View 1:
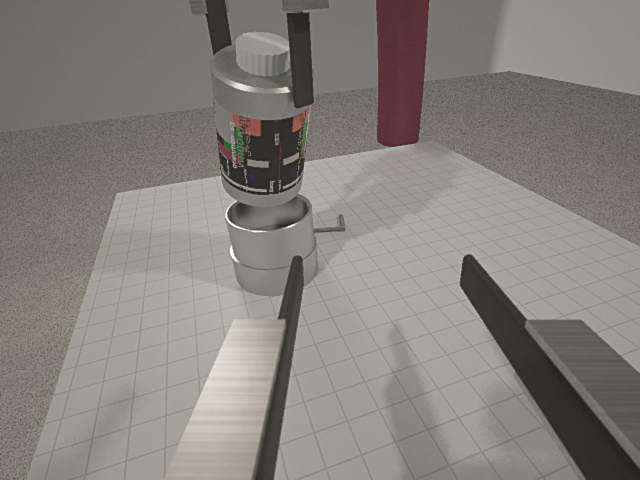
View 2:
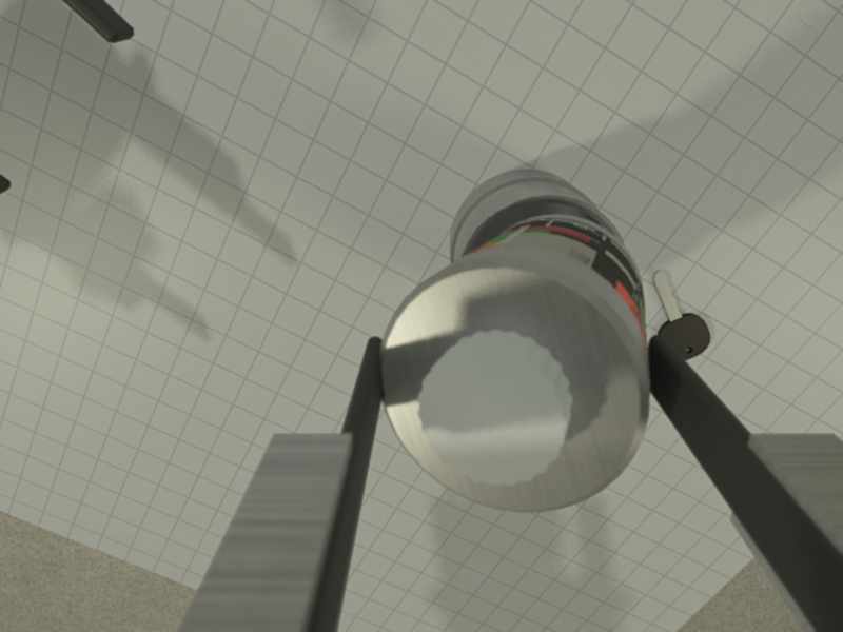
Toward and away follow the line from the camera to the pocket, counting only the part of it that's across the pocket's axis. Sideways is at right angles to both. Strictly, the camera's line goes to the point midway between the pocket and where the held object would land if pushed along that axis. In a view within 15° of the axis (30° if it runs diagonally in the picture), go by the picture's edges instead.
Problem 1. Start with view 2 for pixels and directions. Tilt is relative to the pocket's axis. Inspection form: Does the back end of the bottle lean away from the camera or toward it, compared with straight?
The back end leans 14° toward the camera.

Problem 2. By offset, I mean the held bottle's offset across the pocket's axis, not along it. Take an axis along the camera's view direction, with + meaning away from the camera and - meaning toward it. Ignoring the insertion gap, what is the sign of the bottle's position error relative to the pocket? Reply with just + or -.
-

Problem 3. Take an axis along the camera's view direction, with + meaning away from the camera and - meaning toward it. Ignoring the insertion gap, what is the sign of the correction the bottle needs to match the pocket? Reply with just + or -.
+

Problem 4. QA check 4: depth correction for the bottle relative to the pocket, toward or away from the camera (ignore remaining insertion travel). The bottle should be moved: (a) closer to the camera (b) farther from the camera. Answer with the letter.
b

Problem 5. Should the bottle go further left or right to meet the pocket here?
left

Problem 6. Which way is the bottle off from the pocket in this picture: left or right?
right

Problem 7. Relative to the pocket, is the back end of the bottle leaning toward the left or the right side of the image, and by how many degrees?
Toward the left side, 13 degrees
